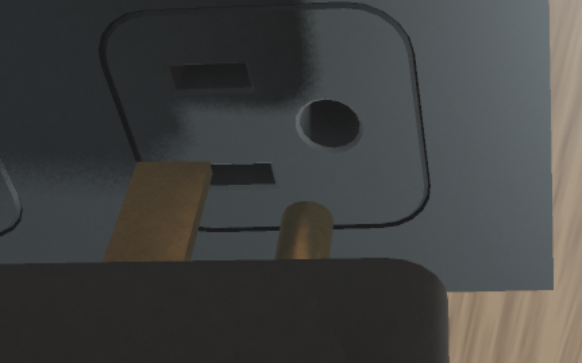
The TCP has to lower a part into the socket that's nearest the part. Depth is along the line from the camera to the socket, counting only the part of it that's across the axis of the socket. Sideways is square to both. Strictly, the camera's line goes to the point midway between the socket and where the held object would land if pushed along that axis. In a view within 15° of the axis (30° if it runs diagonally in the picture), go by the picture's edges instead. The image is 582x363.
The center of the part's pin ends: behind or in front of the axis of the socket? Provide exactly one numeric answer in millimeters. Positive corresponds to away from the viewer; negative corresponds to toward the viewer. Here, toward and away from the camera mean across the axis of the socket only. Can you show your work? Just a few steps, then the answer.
Leading end at (244, 217), socket at (272, 128)
Gap along the axis ≈ 13.6 mm
Pushed straight in, it lands at (271, 128)
Its miss has a component of 0.5 px away from the viewer
Scale that way ≈ 7.54 px/mm
Offset = 0.5 / 7.54 = 0.1 mm
Answer: 0.1
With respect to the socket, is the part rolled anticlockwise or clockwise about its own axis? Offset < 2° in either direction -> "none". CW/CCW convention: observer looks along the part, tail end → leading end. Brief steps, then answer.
Across its leading end, its midline runs from (155, 218) to (333, 216)
Matched to the socket, that would run from (156, 223) to (332, 211)
So it's rolled about 4° clockwise
Answer: Clockwise
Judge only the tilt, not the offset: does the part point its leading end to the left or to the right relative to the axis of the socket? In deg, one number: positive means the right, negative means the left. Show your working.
Leading end at (244, 217)
10 mm back along its center line: (228, 296)
If it were straight, that would be at (220, 296)
The difference has a component of 6.9 px to the right
At about 12.01 px/mm, that's 6.9 / 12.01 = 0.6 mm
Its tail end leans asin(0.6 / 10) = 3° that way, so its leading end points to the left
Answer: -3
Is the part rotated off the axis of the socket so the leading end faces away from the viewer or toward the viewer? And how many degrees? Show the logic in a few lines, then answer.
Leading end at (244, 217)
10 mm back along its center line: (228, 296)
If it were straight, that would be at (220, 296)
The difference has a component of 1.7 px toward the viewer
At about 7.83 px/mm, that's 1.7 / 7.83 = 0.2 mm
Its tail end leans asin(0.2 / 10) = 1° that way, so its leading end points away from the viewer
Answer: Away, 1°
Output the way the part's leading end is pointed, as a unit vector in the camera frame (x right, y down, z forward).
[-0.03, -0.65, 0.76]
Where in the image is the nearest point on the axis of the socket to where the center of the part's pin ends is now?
(246, 217)
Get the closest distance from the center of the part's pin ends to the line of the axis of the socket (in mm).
0.2 mm
